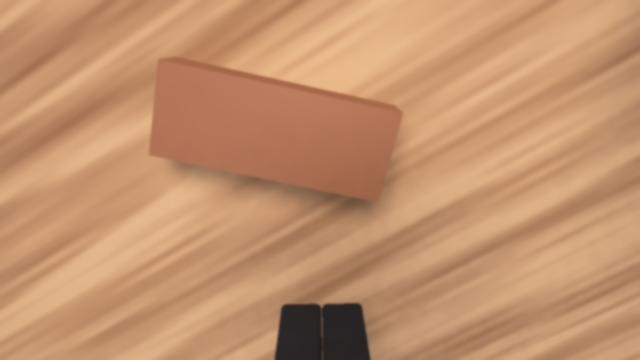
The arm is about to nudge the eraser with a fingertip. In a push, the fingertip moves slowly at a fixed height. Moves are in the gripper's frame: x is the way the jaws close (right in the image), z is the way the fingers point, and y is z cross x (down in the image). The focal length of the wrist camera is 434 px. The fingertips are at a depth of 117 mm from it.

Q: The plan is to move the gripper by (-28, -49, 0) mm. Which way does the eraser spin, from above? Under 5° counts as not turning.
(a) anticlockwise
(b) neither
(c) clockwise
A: c

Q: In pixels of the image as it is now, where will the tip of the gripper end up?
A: (199, 139)

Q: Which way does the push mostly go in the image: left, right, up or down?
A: up

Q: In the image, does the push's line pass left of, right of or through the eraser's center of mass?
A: Left of it

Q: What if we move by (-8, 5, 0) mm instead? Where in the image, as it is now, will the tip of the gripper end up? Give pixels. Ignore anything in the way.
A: (293, 330)

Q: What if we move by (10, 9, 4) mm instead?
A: (358, 335)

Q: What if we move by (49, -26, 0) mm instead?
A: (516, 225)
